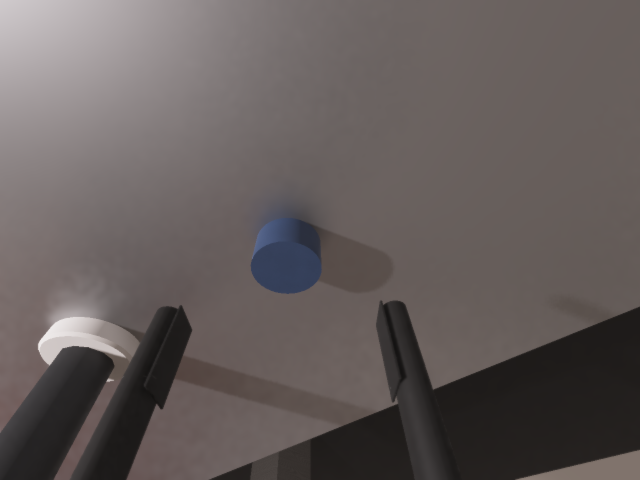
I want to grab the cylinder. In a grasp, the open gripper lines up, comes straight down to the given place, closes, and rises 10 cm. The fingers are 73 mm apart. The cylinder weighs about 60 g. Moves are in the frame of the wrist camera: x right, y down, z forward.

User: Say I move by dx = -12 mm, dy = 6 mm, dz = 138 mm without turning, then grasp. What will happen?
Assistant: It slips out as the fingers close.

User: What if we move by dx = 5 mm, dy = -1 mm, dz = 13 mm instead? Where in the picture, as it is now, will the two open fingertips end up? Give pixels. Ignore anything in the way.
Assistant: (213, 307) and (384, 303)

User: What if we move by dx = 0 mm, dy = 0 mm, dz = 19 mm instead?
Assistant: (206, 305) and (369, 301)
